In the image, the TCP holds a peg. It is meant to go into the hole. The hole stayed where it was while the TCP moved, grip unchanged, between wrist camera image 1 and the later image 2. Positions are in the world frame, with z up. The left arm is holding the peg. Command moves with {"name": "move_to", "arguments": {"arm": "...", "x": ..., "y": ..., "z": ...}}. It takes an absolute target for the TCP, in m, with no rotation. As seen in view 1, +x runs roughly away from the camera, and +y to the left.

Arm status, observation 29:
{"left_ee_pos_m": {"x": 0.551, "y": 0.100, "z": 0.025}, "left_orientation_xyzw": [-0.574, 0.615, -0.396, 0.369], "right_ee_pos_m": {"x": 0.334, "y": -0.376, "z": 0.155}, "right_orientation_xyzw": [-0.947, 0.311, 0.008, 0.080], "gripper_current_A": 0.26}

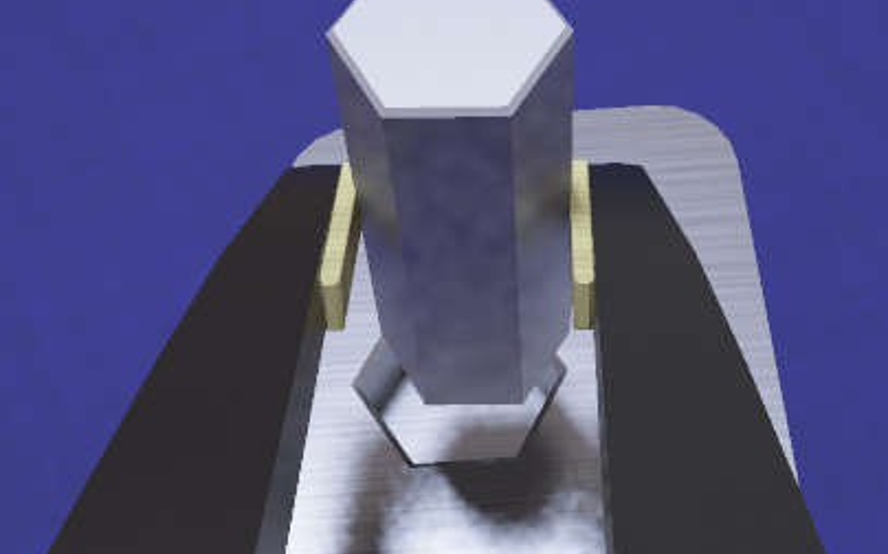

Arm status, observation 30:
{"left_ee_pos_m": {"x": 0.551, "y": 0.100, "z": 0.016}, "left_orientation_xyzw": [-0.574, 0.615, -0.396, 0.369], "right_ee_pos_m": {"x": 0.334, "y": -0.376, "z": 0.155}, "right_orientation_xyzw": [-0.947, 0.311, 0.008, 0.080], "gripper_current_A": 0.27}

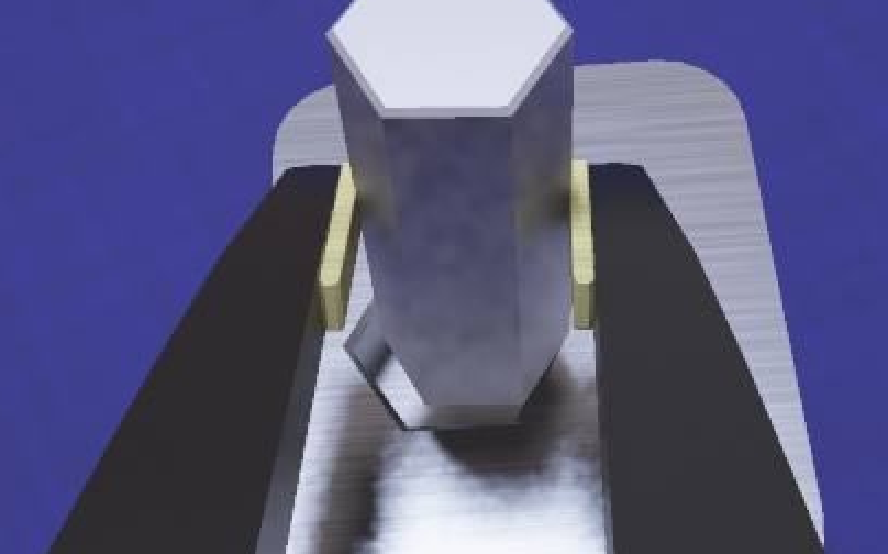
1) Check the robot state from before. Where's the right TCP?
{"x": 0.334, "y": -0.376, "z": 0.155}
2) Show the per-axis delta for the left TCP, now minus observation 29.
{"x": 0.000, "y": 0.000, "z": -0.009}
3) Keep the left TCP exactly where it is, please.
{"name": "move_to", "arguments": {"arm": "left", "x": 0.551, "y": 0.100, "z": 0.016}}
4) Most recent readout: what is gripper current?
0.27 A
